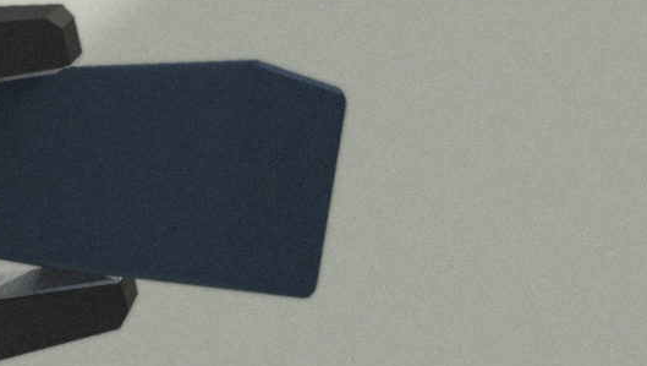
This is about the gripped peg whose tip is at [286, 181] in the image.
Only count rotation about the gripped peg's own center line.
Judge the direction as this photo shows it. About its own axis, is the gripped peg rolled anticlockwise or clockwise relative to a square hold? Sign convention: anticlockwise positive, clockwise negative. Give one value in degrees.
-30.8
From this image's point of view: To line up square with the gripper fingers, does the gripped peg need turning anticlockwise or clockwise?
Anticlockwise
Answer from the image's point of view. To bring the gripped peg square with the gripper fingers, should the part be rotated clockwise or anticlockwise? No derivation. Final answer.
Anticlockwise
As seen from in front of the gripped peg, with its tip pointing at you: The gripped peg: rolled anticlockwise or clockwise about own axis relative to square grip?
Clockwise
